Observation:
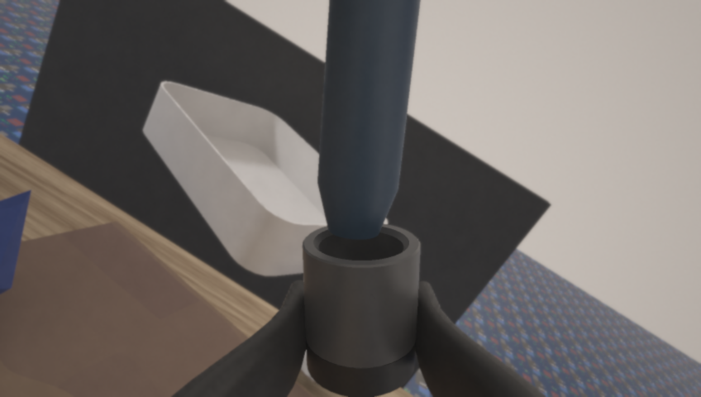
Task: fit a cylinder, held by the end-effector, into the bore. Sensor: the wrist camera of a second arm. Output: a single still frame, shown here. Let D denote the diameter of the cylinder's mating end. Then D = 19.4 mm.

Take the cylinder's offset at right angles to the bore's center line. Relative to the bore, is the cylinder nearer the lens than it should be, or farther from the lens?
Farther
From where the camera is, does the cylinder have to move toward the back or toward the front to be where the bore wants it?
front
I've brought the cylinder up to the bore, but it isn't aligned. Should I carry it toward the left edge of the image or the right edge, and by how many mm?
The right edge, 1.9 mm
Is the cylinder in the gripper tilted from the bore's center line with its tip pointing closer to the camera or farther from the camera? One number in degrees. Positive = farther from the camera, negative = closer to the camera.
-0.6
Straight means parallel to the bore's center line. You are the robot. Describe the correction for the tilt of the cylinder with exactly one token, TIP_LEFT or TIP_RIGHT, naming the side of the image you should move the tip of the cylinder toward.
TIP_RIGHT
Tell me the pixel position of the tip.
(353, 230)
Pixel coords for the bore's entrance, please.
(361, 240)
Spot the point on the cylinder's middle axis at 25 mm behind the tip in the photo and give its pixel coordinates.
(362, 128)
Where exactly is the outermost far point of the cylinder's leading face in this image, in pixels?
(353, 221)
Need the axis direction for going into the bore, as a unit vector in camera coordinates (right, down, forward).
[0.00, 0.96, 0.29]
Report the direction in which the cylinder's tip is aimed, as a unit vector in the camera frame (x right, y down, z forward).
[-0.09, 0.96, 0.27]
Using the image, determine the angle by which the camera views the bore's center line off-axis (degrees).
68.2
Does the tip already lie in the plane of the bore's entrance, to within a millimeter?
Yes
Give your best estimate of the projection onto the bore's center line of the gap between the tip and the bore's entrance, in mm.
0.7
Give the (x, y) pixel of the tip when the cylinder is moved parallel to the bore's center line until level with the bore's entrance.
(353, 232)
